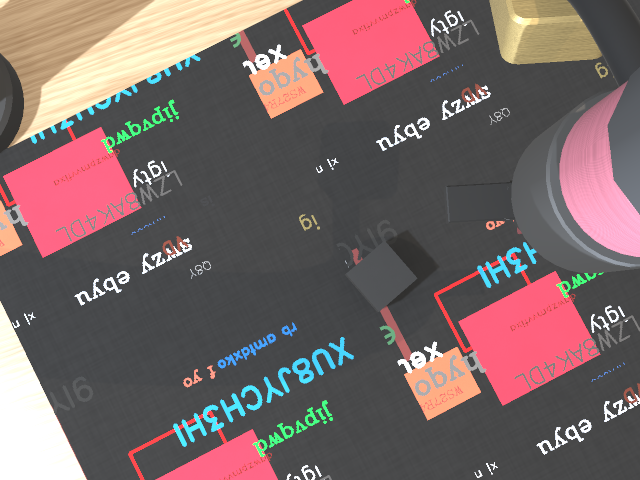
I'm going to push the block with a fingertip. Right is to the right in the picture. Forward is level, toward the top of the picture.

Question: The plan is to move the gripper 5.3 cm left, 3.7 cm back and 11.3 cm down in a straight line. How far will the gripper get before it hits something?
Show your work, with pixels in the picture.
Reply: Path of the gripper's tip: [532, 218] to [396, 299]
Height above the table: 14.0 cm to 2.7 cm
Nothing is in the way.
Answer: All the way
